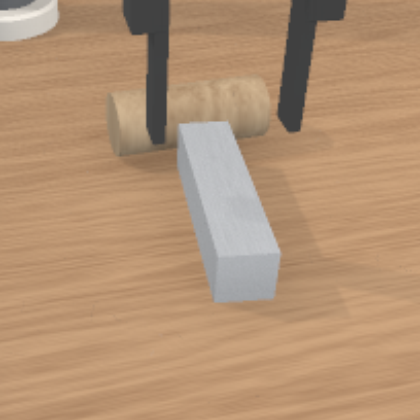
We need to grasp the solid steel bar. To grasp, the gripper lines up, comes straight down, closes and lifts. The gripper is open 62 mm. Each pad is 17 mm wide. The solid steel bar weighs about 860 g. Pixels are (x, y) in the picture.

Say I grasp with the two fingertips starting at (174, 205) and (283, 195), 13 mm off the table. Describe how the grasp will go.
It's held firmly, and lifts cleanly.
